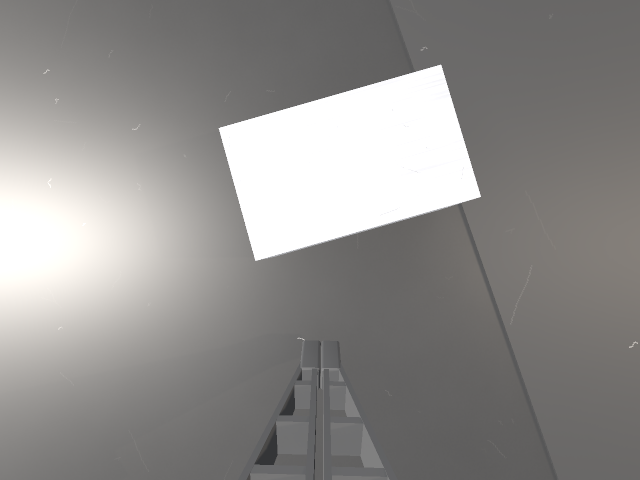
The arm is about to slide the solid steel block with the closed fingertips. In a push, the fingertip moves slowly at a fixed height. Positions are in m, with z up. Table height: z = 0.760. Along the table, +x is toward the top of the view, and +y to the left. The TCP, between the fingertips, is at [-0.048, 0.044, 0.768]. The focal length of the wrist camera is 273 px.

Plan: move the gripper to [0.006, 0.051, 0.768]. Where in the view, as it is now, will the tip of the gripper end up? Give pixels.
[302, 210]

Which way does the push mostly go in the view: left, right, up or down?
up

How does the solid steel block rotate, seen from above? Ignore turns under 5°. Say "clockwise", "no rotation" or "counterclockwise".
clockwise
